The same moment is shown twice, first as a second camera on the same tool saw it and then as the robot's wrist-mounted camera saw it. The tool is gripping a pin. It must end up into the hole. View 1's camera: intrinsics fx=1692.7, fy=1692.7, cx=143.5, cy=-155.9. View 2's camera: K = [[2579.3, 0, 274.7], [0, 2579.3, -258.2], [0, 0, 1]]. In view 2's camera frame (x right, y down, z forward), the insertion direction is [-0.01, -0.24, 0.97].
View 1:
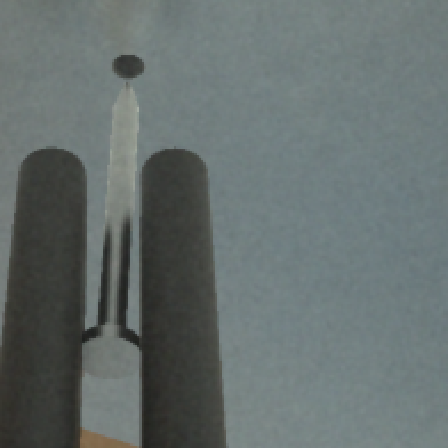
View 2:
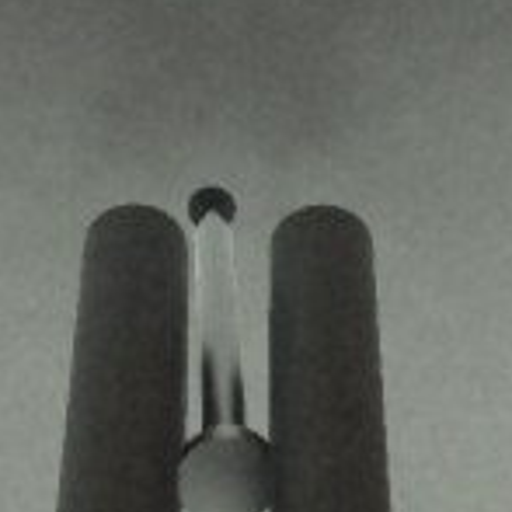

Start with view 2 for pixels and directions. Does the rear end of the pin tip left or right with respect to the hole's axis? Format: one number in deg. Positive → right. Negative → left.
2
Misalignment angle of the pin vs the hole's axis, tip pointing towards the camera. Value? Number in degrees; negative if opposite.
1
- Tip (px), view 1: (127,82)
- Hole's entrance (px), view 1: (128,66)
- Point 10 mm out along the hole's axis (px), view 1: (126,161)
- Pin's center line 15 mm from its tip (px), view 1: (118,228)
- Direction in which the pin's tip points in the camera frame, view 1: [0.04, -0.56, 0.82]
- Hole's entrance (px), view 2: (211,209)
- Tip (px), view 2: (211,211)
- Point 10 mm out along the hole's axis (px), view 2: (209,294)
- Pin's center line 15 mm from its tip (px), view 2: (220,352)
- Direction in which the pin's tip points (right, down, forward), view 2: [-0.05, -0.26, 0.96]
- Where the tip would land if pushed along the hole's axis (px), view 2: (211,201)
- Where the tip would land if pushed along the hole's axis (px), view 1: (128,70)
